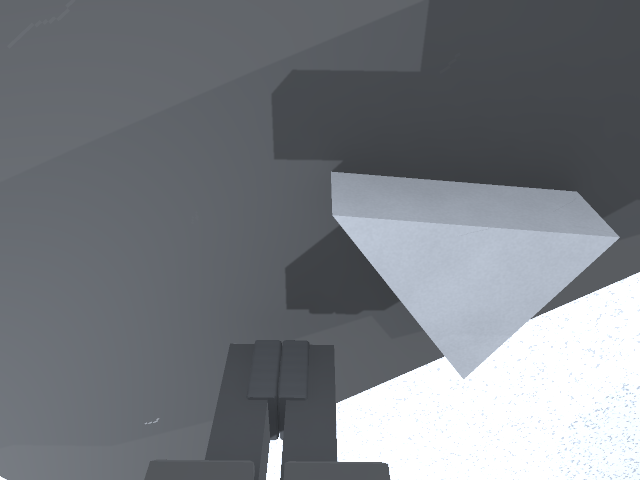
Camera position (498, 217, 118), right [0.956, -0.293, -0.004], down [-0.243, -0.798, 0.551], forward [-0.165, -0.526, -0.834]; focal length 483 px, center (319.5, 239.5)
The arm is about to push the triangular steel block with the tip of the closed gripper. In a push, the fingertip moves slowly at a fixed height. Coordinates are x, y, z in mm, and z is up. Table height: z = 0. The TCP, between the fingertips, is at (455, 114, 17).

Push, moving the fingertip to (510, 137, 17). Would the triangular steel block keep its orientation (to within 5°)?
No

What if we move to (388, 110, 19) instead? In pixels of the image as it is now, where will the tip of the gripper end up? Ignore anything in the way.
(92, 417)

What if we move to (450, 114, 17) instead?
(266, 365)

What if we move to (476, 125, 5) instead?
(339, 295)
